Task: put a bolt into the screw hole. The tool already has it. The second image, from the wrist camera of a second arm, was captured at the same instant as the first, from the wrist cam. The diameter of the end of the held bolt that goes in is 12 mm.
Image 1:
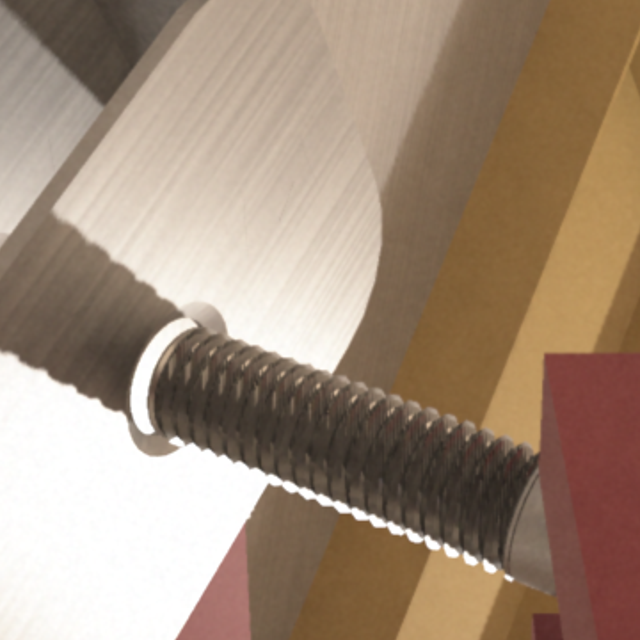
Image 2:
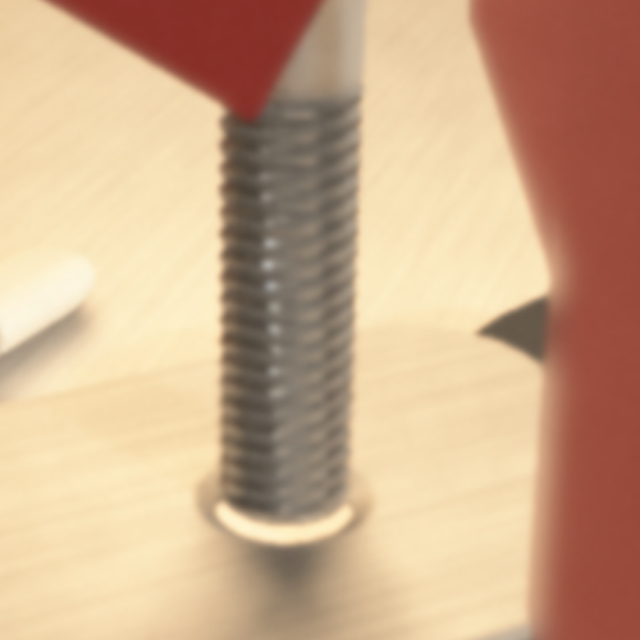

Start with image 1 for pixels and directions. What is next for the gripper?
It's lined up and straight, so guide it straight in.
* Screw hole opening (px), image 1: [180, 380]
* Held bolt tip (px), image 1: [181, 381]
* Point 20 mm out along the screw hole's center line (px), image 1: [352, 446]
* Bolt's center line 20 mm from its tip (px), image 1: [354, 447]
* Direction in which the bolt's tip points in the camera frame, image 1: [-0.87, -0.31, 0.37]
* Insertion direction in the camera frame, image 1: [-0.87, -0.31, 0.37]
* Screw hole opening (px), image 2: [284, 496]
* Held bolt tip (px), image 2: [284, 495]
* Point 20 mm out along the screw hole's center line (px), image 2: [287, 290]
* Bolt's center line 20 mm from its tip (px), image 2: [287, 288]
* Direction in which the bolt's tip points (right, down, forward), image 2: [-0.02, 0.89, 0.46]
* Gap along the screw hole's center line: 0.02 cm
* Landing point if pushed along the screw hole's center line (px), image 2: [284, 496]
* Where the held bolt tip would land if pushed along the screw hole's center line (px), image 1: [180, 381]
